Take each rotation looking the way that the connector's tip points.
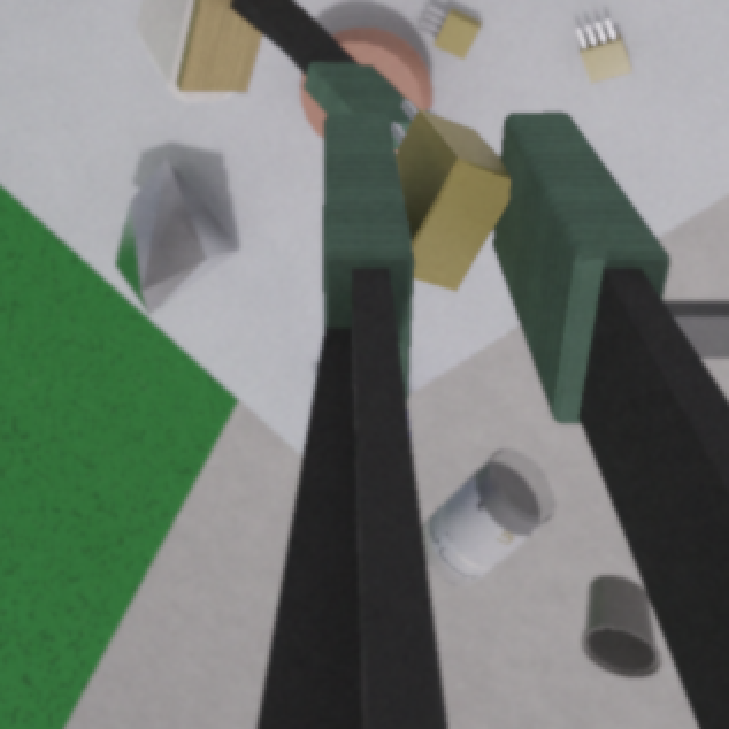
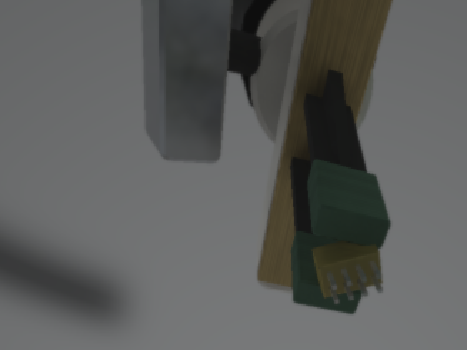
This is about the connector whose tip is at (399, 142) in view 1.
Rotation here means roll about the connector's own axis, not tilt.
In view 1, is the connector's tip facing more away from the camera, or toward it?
away
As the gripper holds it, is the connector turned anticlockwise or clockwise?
clockwise
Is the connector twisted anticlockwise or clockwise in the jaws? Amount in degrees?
clockwise, 25.4°
